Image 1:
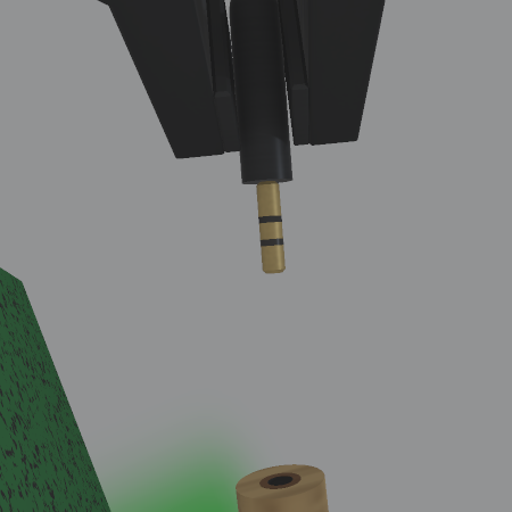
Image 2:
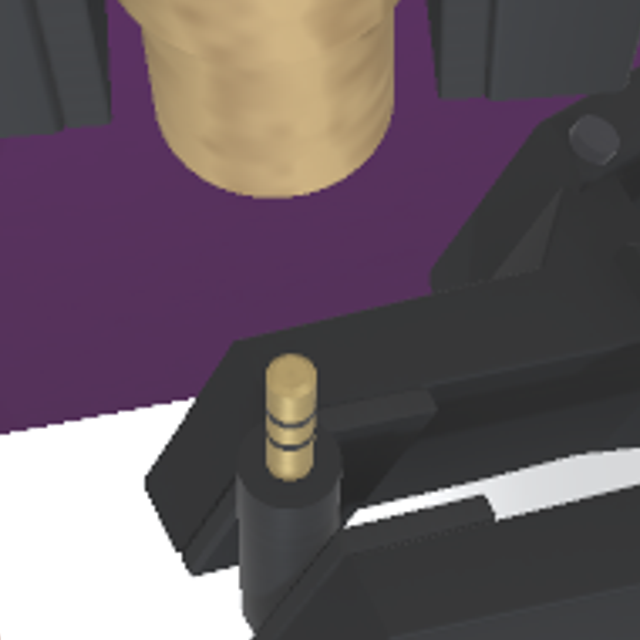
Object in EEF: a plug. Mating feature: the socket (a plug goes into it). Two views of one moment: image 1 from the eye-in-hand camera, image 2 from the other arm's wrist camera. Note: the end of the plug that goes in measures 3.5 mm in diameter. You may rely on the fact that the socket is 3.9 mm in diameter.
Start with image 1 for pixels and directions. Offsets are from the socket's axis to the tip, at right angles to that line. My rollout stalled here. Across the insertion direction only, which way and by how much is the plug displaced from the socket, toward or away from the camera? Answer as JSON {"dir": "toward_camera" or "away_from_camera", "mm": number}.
{"dir": "away_from_camera", "mm": 1}
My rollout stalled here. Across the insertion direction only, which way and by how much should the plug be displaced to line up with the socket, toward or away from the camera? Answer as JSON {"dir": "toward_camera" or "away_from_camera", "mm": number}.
{"dir": "toward_camera", "mm": 1}
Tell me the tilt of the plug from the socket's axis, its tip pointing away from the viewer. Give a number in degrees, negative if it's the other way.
-4
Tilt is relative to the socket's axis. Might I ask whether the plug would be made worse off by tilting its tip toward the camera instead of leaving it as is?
Yes
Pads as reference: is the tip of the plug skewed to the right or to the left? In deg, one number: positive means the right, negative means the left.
-2
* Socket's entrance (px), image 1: (280, 480)
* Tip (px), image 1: (274, 273)
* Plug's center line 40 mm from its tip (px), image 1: (254, 12)
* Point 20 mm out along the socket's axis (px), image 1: (266, 352)
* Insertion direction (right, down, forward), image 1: [0.10, 0.99, 0.06]
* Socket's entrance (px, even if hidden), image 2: (274, 93)
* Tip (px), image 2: (291, 372)
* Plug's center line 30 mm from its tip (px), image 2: (287, 549)
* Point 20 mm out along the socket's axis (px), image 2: (288, 256)
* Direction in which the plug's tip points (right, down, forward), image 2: [0.09, -0.47, -0.88]
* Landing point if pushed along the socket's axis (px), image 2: (270, 136)
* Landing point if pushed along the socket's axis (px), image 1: (296, 475)
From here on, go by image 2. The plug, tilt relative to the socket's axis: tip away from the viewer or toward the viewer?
Away
